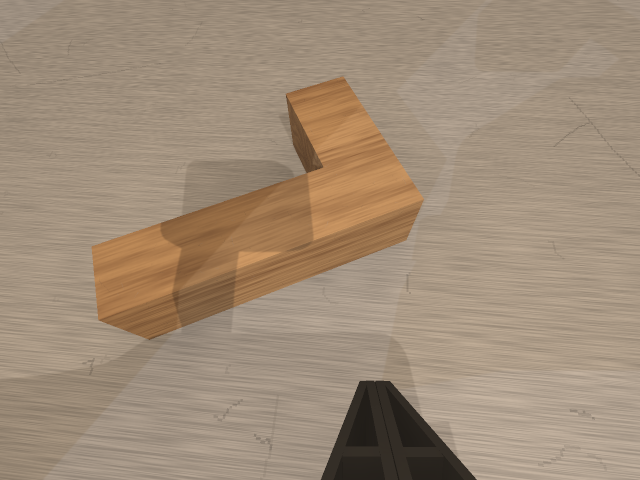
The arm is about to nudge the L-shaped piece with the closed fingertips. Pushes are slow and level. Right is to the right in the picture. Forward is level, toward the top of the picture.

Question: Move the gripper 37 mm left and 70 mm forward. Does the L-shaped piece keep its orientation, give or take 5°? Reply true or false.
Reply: false

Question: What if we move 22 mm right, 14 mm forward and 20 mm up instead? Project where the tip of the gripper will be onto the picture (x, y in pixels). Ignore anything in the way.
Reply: (485, 335)

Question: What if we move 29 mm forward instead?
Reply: (366, 297)

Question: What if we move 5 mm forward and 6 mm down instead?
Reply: (371, 389)
